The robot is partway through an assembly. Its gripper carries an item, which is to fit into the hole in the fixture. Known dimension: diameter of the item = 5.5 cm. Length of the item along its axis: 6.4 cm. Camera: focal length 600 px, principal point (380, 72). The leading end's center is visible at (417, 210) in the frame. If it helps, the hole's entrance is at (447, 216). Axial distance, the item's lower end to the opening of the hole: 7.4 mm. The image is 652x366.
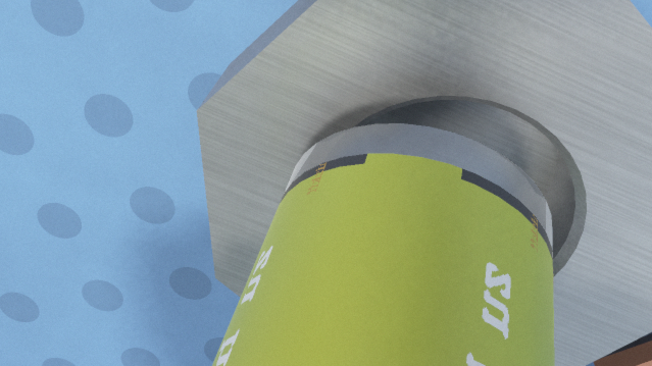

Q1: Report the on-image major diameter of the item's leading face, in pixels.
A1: 243
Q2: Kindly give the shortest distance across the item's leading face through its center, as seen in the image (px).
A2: 149
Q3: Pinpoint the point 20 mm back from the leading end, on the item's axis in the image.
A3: (400, 296)
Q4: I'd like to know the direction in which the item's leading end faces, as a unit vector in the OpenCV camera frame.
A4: [0.20, -0.63, 0.75]
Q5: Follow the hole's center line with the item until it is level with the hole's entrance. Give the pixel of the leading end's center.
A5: (417, 189)
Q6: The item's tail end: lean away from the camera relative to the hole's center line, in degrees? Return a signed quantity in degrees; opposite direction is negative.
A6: 14
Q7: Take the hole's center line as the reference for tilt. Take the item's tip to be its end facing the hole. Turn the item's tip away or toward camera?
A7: away
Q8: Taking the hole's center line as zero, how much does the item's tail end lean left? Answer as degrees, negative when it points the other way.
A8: 9
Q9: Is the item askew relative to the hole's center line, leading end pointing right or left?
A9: right
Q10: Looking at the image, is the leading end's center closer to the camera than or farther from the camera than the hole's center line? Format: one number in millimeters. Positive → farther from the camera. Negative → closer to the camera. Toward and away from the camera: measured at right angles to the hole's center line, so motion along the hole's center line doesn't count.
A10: -7.3
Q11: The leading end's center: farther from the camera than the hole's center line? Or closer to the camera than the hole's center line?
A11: closer
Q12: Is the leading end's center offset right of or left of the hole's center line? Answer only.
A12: left
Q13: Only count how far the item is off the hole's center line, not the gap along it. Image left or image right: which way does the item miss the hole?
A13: Image left
